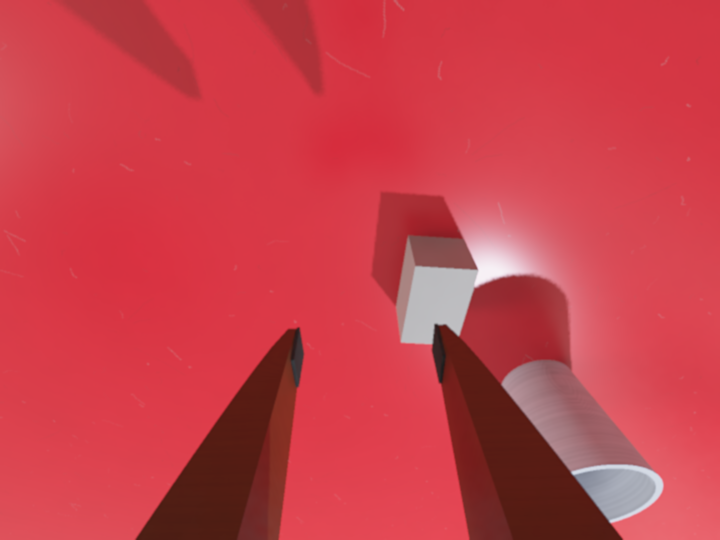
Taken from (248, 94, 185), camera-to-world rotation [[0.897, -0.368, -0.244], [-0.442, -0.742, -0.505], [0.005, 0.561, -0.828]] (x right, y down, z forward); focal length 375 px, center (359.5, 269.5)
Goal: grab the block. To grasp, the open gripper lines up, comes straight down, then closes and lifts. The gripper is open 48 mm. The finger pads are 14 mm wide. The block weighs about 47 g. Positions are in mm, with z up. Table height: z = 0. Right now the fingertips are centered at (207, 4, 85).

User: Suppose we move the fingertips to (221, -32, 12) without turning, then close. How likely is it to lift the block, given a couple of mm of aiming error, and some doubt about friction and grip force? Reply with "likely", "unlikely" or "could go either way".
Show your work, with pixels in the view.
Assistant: Open fingertips: (372, 280) and (456, 278)
Their height above the table: 12 mm
Way in: a finger hits the block at (468, 289).
Answer: unlikely

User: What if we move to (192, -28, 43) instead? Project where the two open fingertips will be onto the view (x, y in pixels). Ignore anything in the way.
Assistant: (319, 332) and (412, 329)

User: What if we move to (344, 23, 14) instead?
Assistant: (586, 79) and (704, 74)
